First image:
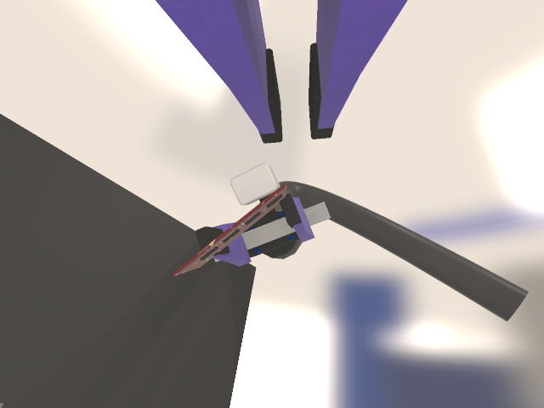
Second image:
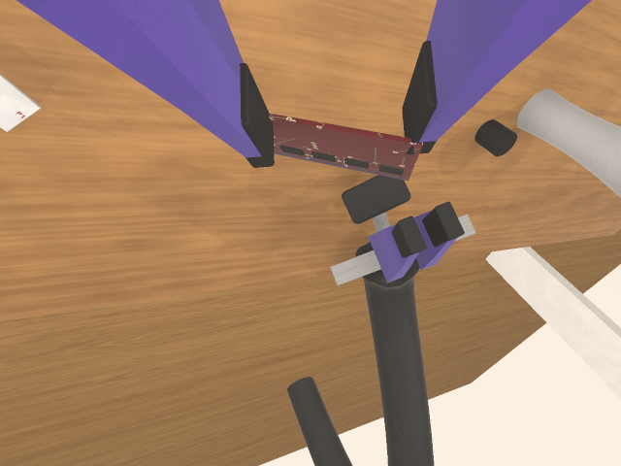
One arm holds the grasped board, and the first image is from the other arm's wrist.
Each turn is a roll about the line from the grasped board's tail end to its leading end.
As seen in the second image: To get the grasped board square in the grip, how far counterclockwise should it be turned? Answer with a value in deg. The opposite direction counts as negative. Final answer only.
+18
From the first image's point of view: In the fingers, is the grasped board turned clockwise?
No
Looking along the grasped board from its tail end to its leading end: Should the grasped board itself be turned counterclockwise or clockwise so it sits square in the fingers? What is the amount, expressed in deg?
18° counterclockwise
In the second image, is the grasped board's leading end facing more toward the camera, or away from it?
Away
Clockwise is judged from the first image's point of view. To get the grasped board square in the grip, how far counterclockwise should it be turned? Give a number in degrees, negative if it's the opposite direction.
-18
